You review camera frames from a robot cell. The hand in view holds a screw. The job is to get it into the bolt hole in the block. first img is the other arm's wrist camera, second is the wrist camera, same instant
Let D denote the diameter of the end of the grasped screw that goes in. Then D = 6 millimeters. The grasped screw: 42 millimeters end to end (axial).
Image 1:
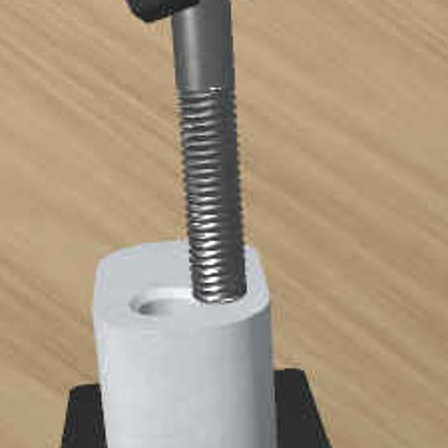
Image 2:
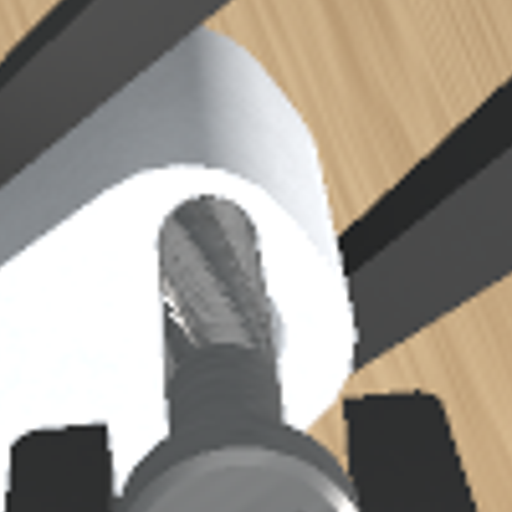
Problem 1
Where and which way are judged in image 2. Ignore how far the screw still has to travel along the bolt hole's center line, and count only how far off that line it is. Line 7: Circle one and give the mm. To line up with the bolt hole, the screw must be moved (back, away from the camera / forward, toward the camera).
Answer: Back, away from the camera, 7 mm
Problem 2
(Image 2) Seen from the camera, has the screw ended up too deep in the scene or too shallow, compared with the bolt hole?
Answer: Too shallow
